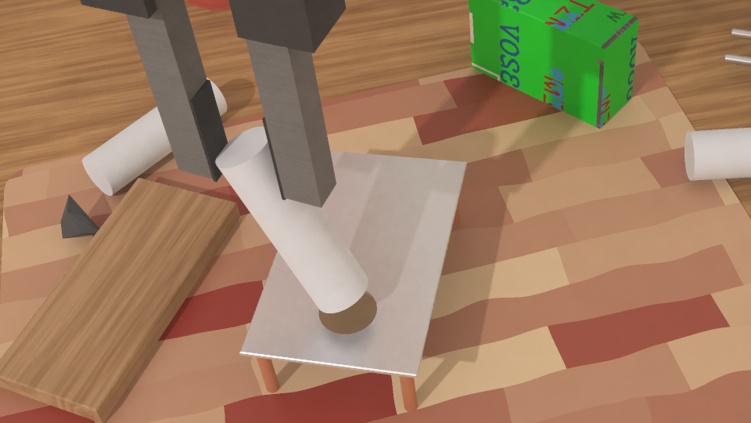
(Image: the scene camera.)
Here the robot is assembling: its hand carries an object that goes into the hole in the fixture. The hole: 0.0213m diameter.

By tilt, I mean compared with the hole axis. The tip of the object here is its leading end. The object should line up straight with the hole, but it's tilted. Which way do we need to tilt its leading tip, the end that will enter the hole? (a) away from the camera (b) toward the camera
a

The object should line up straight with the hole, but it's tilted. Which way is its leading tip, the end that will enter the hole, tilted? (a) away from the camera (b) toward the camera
b

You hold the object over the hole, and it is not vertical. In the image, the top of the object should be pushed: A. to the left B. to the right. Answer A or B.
B

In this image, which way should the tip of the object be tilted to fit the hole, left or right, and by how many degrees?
Left, 19 degrees

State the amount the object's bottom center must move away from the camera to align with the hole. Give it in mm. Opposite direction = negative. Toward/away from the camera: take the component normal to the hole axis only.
-0.9
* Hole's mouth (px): (347, 310)
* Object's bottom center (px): (342, 291)
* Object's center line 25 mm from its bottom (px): (308, 241)
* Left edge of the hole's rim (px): (319, 316)
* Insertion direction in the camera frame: [0.11, 0.67, 0.73]
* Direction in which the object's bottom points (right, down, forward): [0.46, 0.72, 0.52]
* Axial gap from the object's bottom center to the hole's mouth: 9.8 mm
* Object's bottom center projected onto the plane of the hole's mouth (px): (346, 308)
